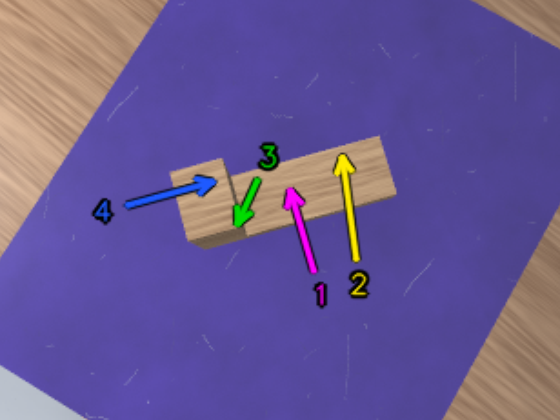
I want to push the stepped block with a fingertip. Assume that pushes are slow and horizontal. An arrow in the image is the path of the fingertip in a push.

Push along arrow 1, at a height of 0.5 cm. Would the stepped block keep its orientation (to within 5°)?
No.
